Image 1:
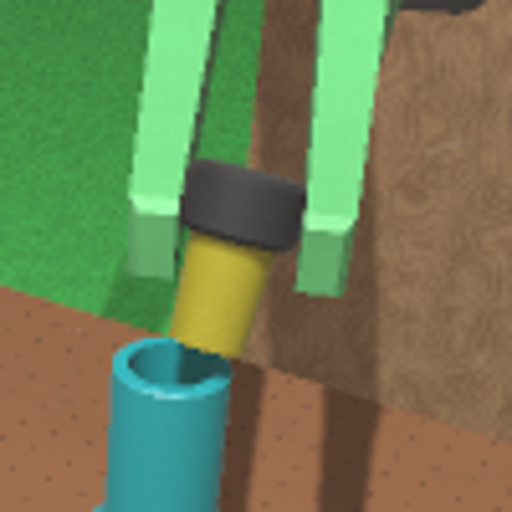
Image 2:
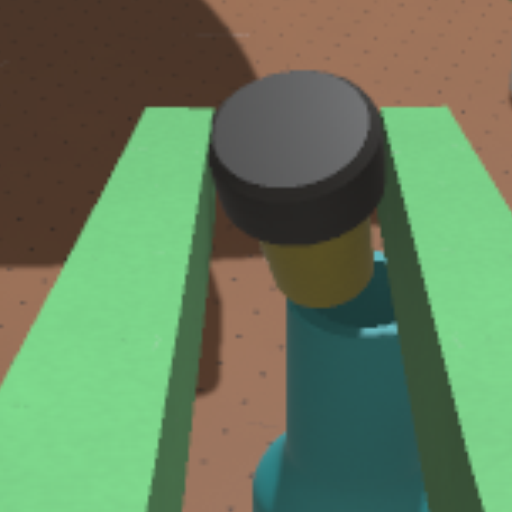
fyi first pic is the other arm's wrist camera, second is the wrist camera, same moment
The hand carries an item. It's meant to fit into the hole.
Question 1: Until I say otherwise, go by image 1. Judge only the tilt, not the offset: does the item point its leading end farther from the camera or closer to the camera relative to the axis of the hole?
closer

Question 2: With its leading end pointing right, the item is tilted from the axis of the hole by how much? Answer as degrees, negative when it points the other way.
-10

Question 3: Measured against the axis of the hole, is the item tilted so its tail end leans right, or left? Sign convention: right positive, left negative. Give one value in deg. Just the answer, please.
+10

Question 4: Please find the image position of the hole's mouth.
(172,364)

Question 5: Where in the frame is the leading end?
(206,344)

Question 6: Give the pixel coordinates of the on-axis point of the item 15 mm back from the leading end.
(235,237)

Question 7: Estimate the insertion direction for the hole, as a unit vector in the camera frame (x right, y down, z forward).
[-0.06, 0.79, 0.60]

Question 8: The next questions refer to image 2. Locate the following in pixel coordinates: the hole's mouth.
(365,292)

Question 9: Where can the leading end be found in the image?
(323,266)

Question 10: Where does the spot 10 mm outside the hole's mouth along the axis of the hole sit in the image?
(368,219)

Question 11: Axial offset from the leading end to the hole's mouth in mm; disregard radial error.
3.8 mm

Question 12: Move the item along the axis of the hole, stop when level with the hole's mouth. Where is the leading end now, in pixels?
(322,293)

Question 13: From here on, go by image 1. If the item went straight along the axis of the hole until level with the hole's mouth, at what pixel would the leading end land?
(204,368)
